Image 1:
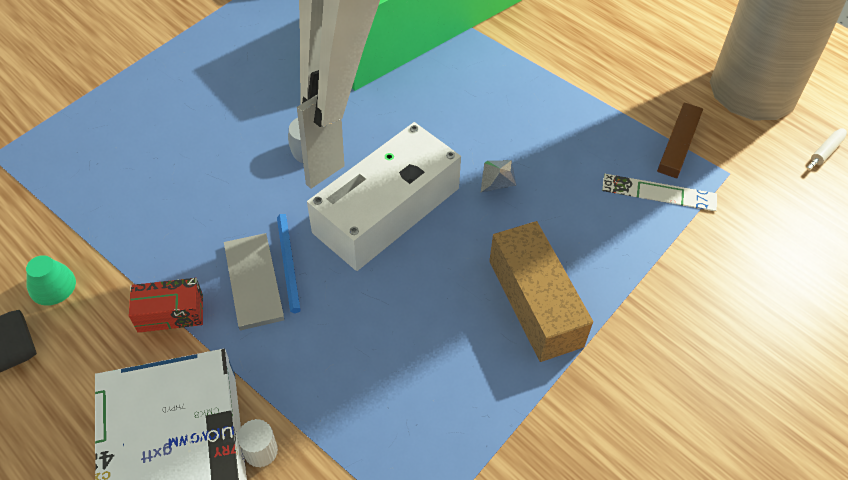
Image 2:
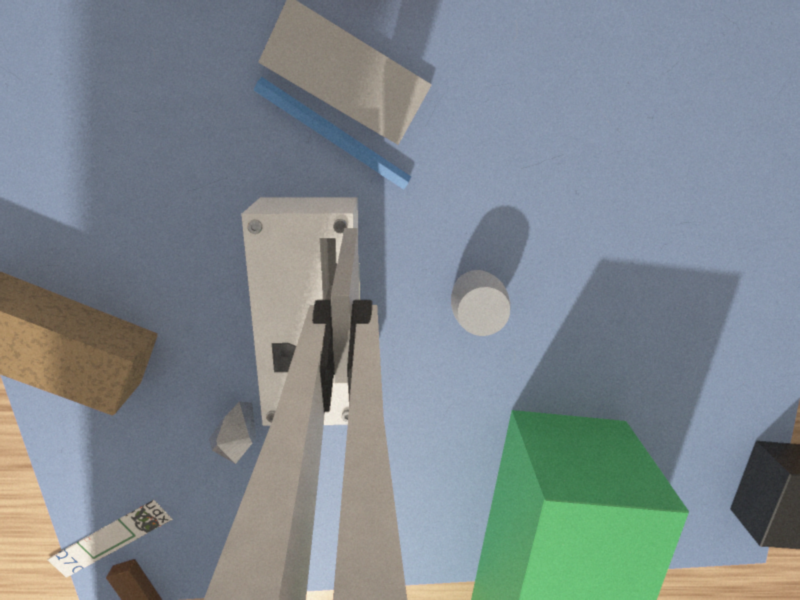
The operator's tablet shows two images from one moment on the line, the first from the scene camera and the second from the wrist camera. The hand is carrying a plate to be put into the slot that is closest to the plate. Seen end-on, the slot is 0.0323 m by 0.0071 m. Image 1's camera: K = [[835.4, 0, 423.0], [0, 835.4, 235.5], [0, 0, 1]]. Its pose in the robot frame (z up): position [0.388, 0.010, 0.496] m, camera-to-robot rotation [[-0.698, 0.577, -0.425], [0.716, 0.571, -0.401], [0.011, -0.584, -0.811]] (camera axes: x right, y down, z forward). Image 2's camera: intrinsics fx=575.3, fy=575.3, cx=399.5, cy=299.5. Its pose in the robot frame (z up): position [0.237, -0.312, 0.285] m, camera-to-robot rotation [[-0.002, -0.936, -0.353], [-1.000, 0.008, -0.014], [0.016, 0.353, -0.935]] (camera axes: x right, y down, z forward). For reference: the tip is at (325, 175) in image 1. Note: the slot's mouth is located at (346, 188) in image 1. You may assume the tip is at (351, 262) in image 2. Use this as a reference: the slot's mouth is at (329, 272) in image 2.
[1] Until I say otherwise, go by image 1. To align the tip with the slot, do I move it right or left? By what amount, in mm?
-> right, 13.5 mm
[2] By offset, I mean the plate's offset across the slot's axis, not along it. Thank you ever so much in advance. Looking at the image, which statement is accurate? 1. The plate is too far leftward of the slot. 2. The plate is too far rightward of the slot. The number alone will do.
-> 1
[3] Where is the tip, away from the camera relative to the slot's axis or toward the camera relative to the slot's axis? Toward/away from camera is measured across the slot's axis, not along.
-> away
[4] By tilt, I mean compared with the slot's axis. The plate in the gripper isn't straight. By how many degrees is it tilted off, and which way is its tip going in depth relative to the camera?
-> 2.3°, tip toward the camera
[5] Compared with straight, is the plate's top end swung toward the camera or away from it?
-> The top end is swung away from the camera.
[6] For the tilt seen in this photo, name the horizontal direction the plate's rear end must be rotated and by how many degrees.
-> Left, 1.5°
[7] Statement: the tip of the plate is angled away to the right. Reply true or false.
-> false
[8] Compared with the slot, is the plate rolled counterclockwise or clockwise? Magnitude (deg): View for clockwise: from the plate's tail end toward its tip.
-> clockwise, 0.5 deg
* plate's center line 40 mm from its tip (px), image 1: (321, 134)
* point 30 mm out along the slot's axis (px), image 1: (343, 160)
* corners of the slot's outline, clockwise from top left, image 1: (325, 198), (359, 173), (366, 178), (332, 204)
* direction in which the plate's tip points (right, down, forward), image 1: [-0.03, 0.62, 0.78]
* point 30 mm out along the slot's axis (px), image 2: (321, 296)
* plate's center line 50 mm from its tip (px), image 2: (345, 311)
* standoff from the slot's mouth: 12.2 mm
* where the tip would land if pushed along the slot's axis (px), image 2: (353, 254)
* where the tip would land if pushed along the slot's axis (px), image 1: (326, 186)
